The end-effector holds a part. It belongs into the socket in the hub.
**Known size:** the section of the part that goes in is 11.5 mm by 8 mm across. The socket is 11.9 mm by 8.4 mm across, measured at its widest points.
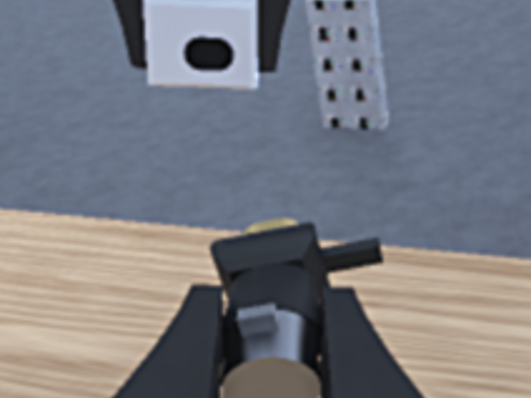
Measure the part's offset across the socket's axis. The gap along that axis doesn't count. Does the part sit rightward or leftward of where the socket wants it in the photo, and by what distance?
Rightward, 19 mm

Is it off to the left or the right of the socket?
right

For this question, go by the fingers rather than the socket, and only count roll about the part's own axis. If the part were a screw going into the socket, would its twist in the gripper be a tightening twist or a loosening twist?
It would be a loosening twist of 14 degrees.

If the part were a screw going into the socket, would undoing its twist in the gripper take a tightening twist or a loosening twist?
It would take a tightening twist of 14 degrees.

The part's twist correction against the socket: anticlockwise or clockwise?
The twist correction is clockwise.

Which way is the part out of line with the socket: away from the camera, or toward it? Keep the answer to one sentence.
It is out of line away from the camera.

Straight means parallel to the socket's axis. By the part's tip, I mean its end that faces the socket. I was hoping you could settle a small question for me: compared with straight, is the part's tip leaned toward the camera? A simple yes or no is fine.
Yes

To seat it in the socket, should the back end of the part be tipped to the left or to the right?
left
